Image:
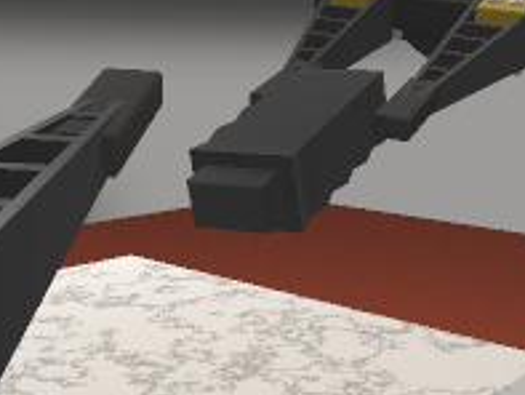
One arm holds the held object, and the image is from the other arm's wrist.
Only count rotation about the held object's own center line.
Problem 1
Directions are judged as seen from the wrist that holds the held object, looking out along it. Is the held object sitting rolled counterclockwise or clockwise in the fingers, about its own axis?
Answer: Clockwise
